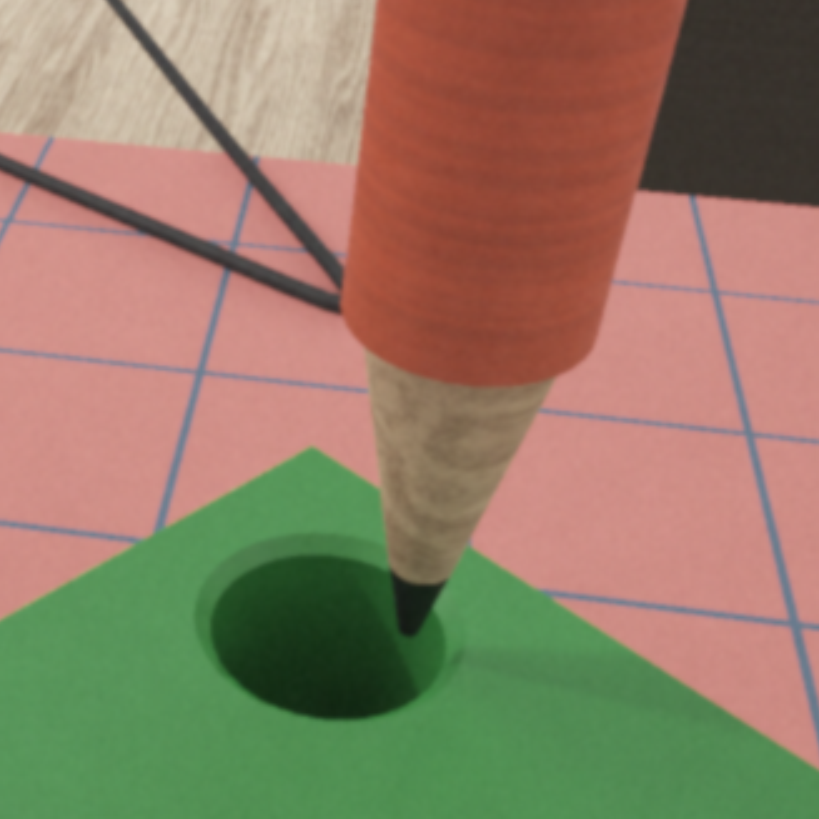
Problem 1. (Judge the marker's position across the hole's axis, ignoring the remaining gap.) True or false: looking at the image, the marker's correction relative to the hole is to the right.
False
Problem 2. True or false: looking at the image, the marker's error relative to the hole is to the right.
True
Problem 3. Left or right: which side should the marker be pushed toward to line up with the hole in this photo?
left
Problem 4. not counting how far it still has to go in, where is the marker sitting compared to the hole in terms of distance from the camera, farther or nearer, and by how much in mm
nearer, 2 mm
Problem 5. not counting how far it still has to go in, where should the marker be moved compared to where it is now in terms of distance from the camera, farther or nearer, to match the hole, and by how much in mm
farther, 2 mm
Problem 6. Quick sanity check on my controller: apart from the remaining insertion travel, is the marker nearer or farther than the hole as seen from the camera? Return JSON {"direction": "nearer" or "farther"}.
{"direction": "nearer"}
